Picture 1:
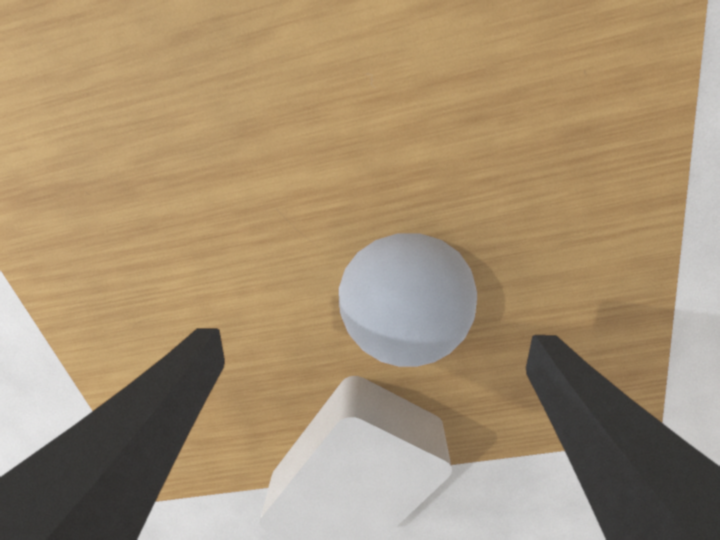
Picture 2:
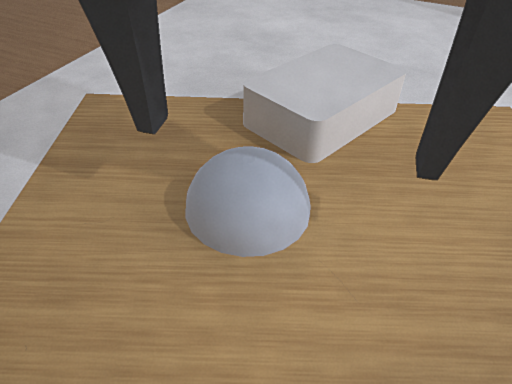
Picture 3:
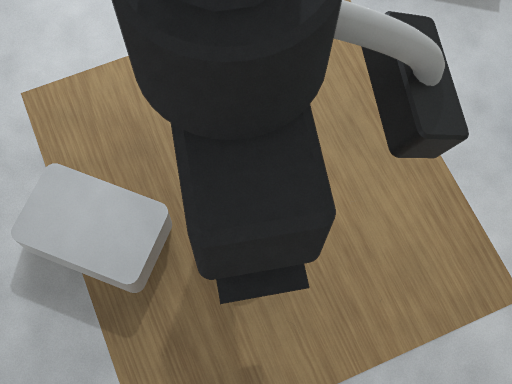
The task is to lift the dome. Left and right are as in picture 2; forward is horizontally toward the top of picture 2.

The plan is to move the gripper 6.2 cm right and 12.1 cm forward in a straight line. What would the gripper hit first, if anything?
Nothing
